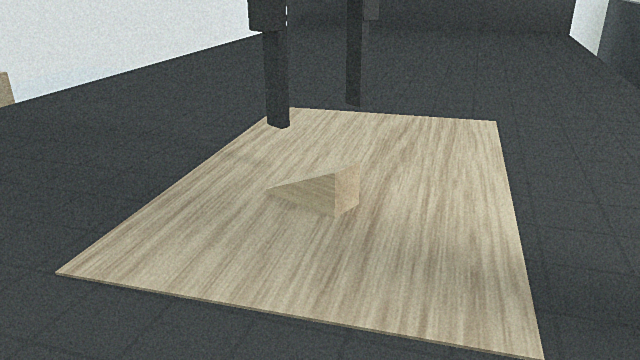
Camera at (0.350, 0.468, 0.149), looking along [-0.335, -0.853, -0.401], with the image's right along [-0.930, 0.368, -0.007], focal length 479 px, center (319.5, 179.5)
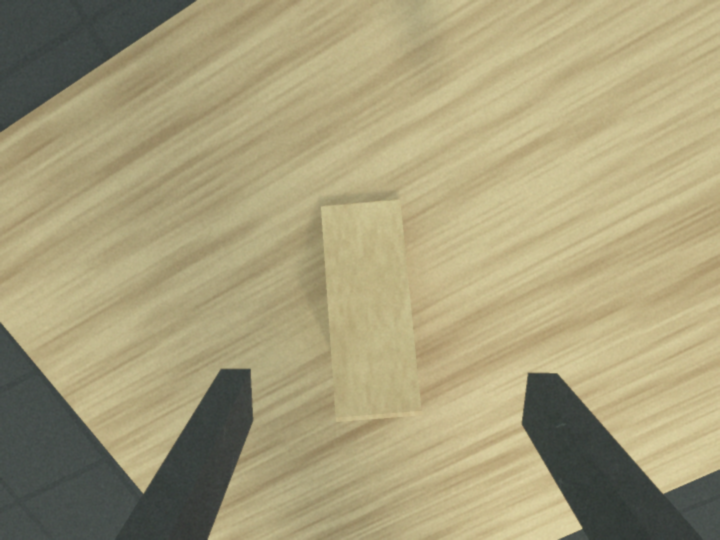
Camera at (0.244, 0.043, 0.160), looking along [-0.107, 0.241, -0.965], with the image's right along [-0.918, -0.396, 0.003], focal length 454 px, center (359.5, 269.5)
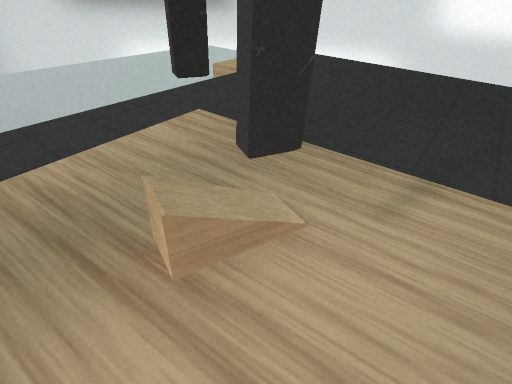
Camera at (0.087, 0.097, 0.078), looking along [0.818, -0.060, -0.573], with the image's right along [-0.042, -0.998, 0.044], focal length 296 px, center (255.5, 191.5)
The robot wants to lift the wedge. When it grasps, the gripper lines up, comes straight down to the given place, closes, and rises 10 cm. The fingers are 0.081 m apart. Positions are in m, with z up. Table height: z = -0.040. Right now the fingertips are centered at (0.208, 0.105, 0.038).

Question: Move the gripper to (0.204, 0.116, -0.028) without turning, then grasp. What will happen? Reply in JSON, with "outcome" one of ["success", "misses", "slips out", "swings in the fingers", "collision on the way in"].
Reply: {"outcome": "success"}

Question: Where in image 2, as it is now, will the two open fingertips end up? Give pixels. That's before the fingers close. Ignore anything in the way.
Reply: (284, 336) and (466, 339)

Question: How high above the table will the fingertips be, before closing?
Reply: 0.012 m

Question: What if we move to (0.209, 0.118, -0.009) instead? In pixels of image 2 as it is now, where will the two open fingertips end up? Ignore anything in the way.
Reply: (265, 356) and (465, 359)

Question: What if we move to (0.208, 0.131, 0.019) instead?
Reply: (240, 424) and (469, 427)

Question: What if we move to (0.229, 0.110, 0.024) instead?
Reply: (196, 359) and (444, 362)

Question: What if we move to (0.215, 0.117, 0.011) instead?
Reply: (240, 373) and (464, 376)
